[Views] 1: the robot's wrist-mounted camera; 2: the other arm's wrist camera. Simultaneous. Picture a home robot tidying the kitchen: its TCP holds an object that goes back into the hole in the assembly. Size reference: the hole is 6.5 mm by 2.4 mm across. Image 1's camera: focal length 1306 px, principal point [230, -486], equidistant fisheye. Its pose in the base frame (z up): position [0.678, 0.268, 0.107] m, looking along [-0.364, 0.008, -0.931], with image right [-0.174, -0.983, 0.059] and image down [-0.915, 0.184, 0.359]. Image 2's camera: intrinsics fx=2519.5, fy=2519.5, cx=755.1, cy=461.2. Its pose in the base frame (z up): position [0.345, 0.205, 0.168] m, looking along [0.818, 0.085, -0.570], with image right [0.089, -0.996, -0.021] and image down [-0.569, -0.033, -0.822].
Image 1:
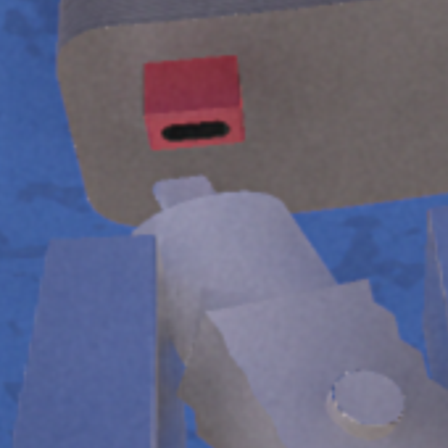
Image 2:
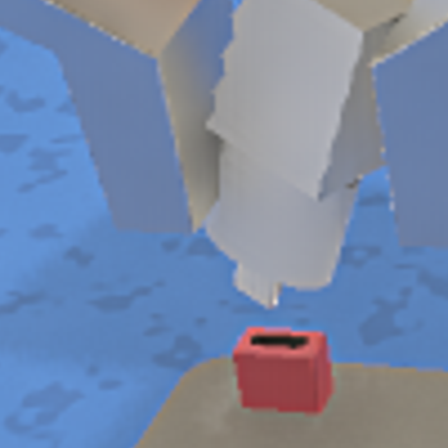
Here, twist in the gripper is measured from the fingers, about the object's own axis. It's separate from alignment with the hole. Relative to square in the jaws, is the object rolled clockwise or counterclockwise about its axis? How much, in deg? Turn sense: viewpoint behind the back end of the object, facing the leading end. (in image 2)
Clockwise, 20°
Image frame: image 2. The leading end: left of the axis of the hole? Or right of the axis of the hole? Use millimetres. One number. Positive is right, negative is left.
-1.9
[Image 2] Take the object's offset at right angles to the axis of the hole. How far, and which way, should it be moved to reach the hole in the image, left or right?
1.9 mm right
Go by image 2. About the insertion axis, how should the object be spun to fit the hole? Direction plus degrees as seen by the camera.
CCW 20°
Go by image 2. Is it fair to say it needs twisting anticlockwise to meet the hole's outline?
Yes
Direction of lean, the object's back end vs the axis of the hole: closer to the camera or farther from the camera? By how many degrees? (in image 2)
Closer, 9°
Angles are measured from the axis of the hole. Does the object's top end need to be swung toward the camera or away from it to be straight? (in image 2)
The top end needs to be swung away from the camera.
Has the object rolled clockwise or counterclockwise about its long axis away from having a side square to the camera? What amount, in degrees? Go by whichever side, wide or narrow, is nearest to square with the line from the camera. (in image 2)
Can't tell exactly from this view: probably between 57° clockwise and 17° clockwise. I'd look again from closer, or from another side.
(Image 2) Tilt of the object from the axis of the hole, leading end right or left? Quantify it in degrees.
Left, 19°
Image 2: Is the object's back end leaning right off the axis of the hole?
Yes
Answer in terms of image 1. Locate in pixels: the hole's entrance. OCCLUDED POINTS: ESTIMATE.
[195, 131]
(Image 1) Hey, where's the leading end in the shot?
[179, 183]
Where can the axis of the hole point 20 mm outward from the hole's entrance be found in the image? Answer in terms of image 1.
[204, 293]
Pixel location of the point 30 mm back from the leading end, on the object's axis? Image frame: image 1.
[323, 421]
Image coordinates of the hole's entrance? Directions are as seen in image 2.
[279, 340]
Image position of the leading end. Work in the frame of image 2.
[254, 294]
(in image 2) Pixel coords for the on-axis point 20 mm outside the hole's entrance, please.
[255, 183]
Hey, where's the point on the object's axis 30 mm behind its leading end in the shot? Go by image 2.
[316, 71]
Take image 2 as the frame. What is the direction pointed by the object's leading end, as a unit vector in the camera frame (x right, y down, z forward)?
[-0.33, 0.74, 0.59]
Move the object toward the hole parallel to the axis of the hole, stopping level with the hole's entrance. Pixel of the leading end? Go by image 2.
[262, 342]
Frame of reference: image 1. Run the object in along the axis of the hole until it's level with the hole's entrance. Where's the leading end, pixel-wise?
[177, 136]
